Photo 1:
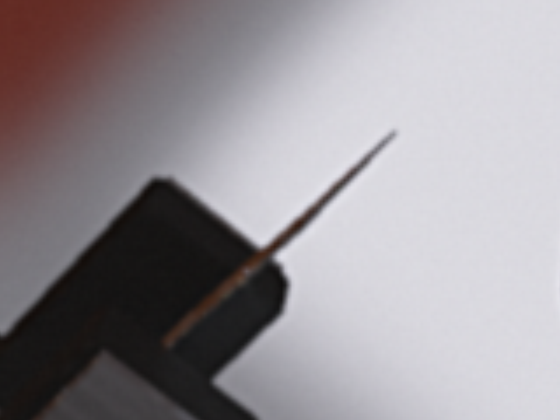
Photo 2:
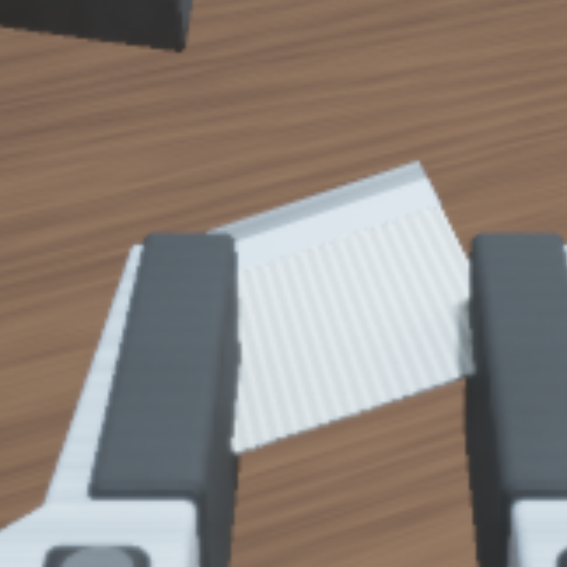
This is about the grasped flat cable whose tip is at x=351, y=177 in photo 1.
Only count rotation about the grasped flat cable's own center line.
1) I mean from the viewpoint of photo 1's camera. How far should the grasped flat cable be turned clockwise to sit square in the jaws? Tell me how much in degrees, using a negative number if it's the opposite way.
-15

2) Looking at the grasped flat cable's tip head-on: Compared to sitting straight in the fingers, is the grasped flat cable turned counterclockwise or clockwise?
clockwise

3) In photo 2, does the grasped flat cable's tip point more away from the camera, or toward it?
away

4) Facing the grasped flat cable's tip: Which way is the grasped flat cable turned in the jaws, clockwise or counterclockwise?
clockwise

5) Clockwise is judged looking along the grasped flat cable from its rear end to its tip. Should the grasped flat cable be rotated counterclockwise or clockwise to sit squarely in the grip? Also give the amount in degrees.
clockwise, 15 deg
